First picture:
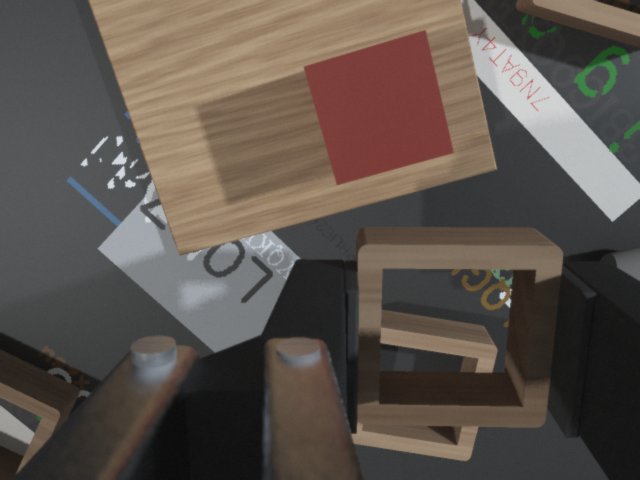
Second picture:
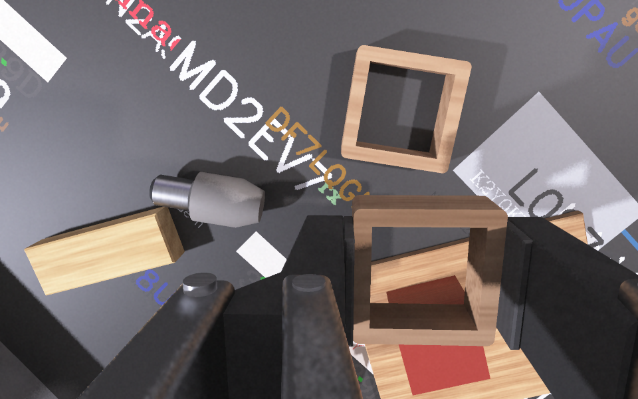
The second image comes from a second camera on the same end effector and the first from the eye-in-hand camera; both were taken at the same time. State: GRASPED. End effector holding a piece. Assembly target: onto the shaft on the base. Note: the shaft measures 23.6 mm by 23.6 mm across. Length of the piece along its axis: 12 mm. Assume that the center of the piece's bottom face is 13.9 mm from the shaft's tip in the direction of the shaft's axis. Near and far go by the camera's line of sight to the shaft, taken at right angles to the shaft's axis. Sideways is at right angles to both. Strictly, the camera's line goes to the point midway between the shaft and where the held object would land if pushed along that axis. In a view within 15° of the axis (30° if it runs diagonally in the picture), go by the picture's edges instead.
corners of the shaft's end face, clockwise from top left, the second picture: (393, 328), (474, 309), (490, 378), (412, 395)
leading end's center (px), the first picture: (442, 311)
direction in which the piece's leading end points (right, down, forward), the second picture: [0.04, -0.26, 0.97]
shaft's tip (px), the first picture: (379, 110)

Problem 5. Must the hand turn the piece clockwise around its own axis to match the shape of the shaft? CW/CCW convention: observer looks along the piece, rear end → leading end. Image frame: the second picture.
no
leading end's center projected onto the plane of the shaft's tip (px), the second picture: (409, 239)
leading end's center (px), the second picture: (417, 258)

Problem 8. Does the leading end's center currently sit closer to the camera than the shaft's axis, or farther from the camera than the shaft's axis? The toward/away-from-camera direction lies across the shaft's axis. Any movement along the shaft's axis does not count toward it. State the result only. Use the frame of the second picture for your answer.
closer
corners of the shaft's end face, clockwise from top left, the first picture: (303, 66), (425, 29), (454, 153), (336, 185)
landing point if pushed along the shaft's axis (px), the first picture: (431, 286)
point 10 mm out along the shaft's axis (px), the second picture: (450, 375)
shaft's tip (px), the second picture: (442, 353)
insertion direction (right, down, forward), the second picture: [0.04, -0.26, 0.97]

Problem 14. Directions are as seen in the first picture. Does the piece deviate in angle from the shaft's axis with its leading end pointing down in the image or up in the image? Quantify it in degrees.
0°

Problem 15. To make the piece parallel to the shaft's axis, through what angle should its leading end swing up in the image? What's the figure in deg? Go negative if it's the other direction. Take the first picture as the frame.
0
